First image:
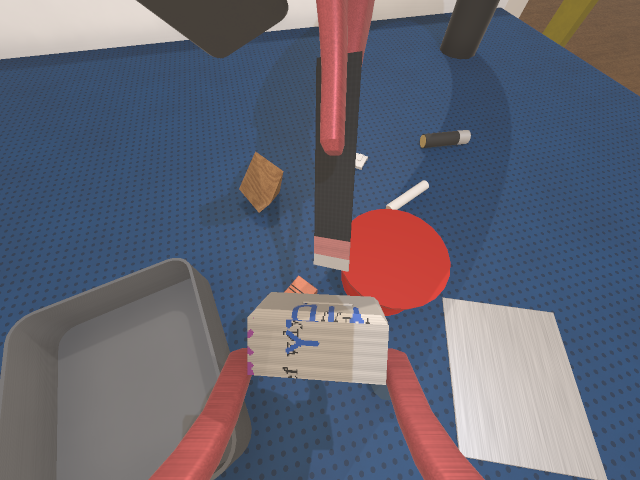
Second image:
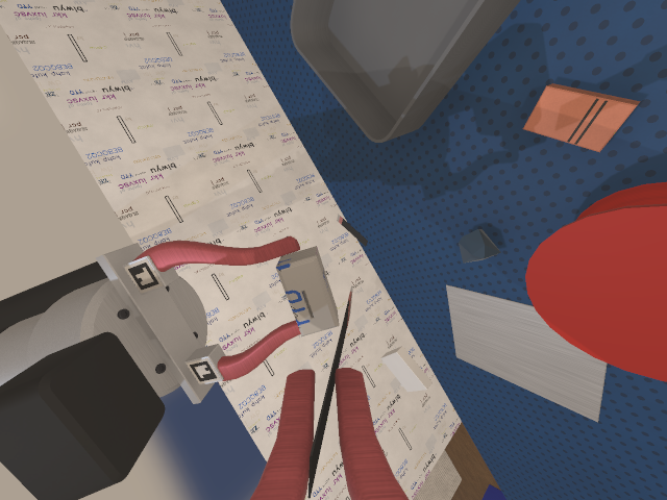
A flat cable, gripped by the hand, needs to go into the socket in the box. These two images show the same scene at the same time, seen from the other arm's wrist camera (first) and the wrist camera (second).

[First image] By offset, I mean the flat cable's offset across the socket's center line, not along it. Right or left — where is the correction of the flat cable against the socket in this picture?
Left
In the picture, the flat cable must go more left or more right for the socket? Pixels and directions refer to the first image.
More left
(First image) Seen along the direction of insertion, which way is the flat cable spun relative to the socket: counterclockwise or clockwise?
It's spun clockwise.
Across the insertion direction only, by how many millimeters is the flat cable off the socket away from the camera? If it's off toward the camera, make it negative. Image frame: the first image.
+17.4 mm
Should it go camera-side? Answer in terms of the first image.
Yes.
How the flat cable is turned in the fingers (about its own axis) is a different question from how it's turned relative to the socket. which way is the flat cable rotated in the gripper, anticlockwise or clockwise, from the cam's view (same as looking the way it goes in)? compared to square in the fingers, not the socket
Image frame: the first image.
clockwise
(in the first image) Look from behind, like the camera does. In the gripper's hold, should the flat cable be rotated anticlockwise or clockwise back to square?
It should be rotated anticlockwise by 4 degrees.
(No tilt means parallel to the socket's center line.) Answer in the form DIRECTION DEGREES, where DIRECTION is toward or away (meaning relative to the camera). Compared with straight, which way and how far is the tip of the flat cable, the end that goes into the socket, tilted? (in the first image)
away 14
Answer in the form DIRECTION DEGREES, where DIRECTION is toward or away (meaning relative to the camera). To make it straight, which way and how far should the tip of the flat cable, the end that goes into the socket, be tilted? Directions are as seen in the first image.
toward 14
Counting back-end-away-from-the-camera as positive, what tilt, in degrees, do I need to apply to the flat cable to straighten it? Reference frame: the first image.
14 degrees
